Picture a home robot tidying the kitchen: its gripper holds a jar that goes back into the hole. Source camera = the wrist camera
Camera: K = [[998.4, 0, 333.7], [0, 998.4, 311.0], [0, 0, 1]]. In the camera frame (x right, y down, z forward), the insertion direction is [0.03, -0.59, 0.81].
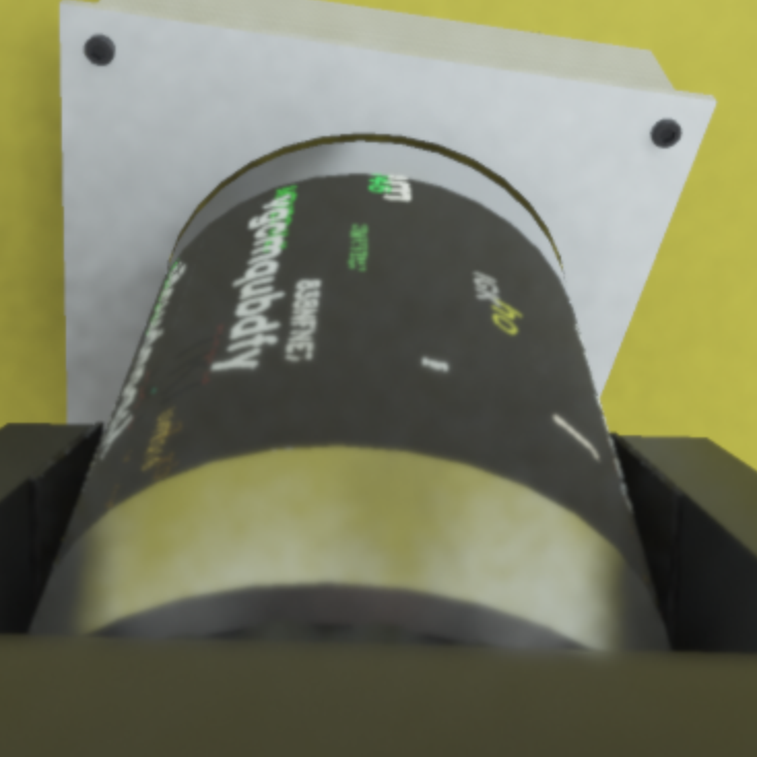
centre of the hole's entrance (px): [363, 315]
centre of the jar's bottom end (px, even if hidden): [363, 324]
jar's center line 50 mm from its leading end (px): [352, 562]
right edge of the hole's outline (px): [564, 317]
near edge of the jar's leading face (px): [365, 149]
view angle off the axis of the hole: 36.1°
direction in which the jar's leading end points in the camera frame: [0.05, -0.53, 0.84]
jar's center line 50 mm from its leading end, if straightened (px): [361, 580]
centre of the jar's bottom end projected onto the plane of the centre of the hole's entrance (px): [363, 304]
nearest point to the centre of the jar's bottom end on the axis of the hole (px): [363, 335]
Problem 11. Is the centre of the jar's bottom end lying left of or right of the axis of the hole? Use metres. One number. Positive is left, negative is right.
0.000
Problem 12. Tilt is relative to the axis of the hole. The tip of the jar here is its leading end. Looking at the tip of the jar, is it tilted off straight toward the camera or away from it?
Away
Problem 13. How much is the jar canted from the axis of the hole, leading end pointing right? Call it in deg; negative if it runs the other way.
1.1
